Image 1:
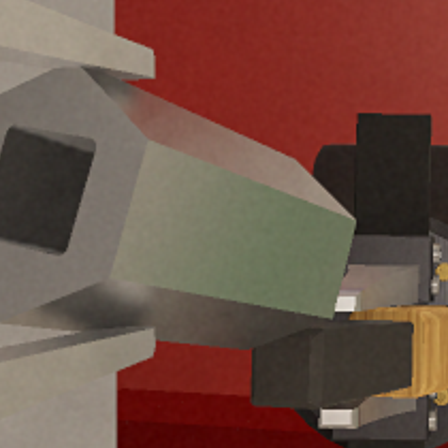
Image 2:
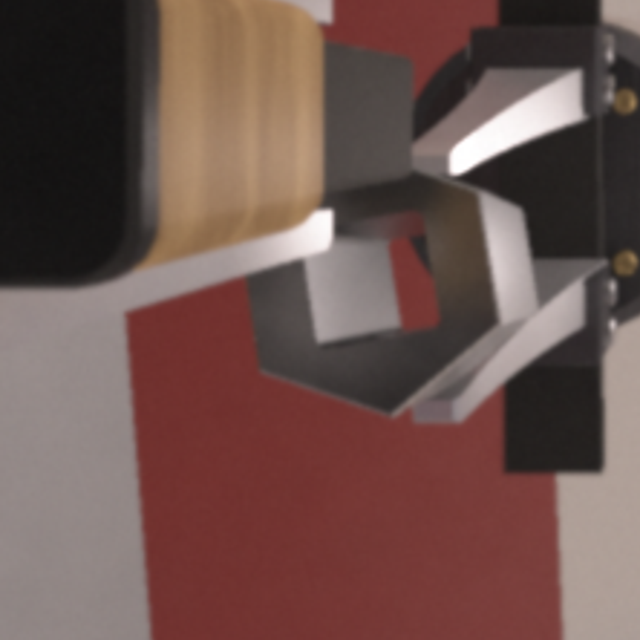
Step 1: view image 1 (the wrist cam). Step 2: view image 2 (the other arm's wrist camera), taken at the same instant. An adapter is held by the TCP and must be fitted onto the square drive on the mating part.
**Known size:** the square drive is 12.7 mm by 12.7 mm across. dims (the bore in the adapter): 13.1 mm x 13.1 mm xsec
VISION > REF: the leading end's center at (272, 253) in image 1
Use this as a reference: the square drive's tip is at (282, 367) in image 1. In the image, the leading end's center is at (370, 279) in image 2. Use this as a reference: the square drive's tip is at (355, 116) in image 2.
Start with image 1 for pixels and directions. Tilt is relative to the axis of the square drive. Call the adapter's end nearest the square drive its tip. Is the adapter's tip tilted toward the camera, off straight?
Yes.
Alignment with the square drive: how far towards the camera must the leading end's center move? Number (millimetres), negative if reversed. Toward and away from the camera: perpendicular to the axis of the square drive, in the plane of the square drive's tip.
-1.4
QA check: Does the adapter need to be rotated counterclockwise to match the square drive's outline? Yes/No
Yes
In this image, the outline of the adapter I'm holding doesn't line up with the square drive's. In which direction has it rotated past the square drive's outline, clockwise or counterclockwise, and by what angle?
Clockwise, 10°.
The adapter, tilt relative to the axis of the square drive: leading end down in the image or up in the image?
down
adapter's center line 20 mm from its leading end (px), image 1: (195, 232)
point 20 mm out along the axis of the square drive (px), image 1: (211, 377)
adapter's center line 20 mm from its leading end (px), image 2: (403, 278)
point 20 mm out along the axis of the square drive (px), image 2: (399, 116)
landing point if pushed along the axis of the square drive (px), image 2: (358, 285)
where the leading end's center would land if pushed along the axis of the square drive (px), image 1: (288, 255)
